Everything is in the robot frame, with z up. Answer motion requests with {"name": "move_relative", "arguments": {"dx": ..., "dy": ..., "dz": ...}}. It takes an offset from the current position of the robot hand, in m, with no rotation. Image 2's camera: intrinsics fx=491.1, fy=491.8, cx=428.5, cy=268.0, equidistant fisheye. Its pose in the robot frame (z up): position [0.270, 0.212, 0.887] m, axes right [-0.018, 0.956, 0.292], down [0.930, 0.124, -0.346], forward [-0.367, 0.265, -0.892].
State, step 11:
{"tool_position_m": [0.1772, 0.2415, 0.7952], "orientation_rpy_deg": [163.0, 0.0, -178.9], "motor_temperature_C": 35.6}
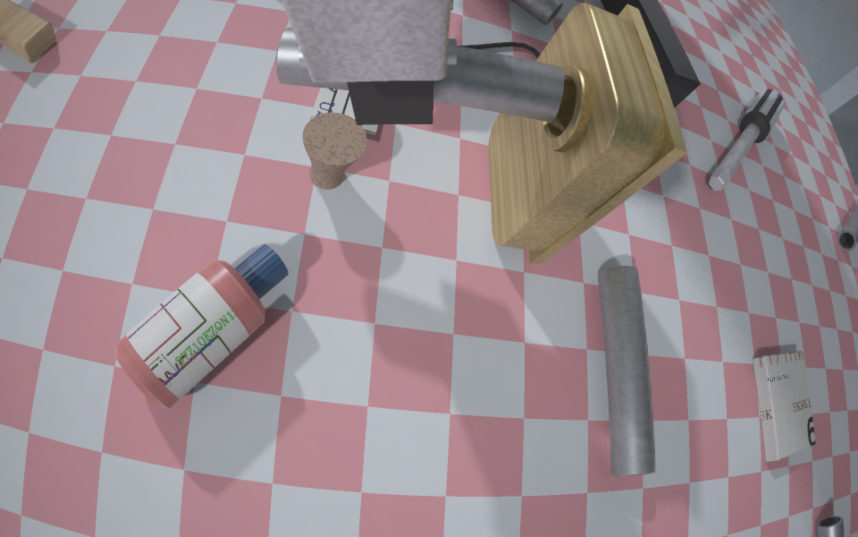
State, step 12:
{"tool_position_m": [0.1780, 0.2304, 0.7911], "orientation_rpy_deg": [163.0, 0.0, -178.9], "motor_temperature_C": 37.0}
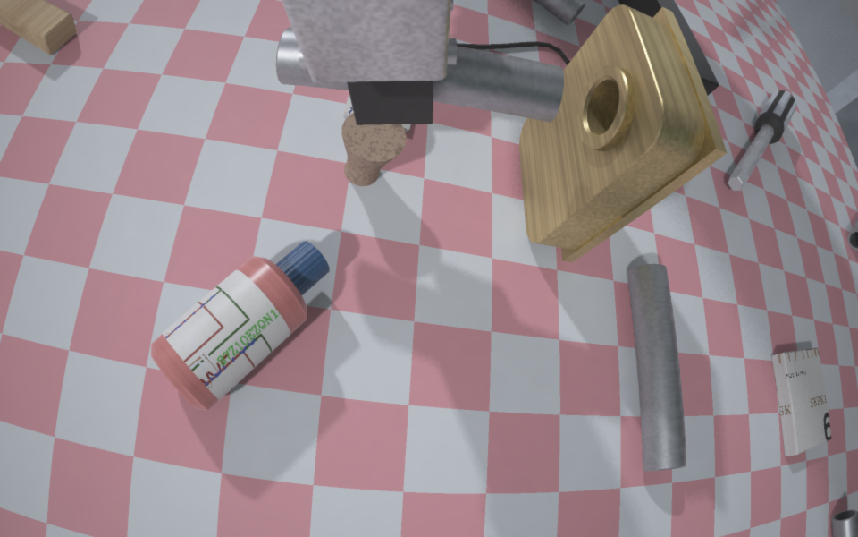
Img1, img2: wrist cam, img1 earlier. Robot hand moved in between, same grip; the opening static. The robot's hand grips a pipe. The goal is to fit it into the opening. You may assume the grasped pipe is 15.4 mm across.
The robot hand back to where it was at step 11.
{"name": "move_relative", "arguments": {"dx": -0.0008, "dy": 0.0111, "dz": 0.0041}}
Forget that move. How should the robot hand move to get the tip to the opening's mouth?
{"name": "move_relative", "arguments": {"dx": 0.0005, "dy": 0.0138, "dz": 0.0014}}
